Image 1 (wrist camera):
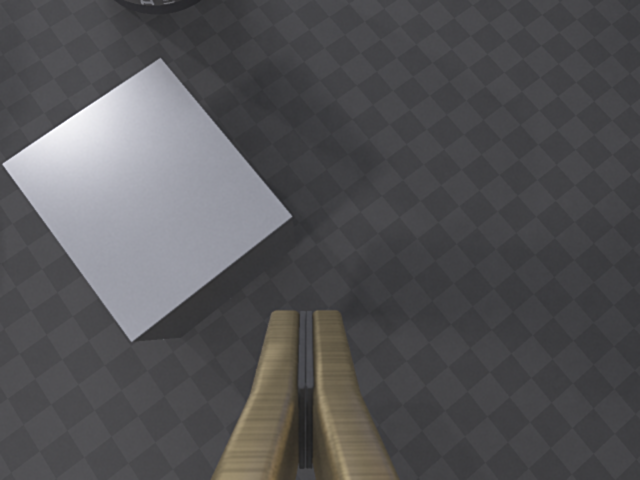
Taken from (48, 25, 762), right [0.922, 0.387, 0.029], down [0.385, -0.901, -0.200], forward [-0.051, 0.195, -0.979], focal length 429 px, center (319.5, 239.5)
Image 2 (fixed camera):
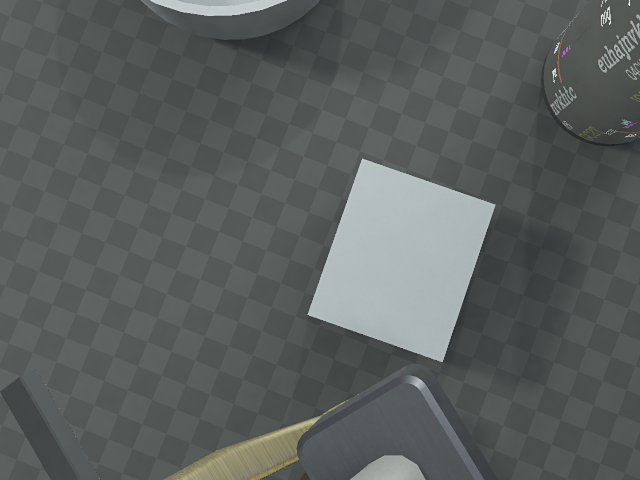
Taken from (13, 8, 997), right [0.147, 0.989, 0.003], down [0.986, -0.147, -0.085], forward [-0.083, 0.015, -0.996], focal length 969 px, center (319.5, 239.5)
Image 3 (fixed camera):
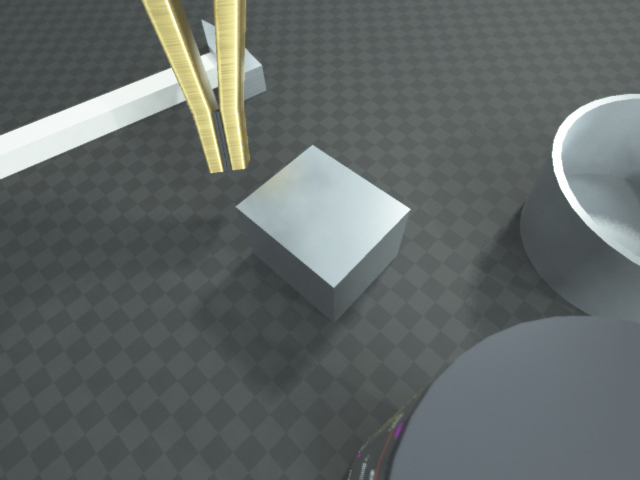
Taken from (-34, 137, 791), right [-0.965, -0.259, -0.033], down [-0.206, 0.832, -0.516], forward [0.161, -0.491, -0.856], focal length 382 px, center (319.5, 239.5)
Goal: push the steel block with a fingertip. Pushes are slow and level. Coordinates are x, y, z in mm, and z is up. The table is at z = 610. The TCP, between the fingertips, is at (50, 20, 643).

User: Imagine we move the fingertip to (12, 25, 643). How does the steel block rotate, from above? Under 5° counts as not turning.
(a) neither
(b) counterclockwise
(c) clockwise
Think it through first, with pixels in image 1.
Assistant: The push goes from (306, 347) to (187, 277).
In image 1, it goes mostly left.
The center of mass is at (171, 211). Projected to the push's height, it's at (158, 200).
The push's line passes below the center of mass.
Pushing left, below the center of mass, turns it clockwise.
Answer: c

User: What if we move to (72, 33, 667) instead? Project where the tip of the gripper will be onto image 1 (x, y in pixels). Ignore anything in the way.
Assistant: (422, 333)

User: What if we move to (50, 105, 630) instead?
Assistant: (404, 107)

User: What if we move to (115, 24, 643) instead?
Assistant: (541, 431)

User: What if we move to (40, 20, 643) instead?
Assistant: (271, 332)

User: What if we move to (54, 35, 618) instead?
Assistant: (335, 307)

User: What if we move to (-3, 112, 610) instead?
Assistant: (274, 68)
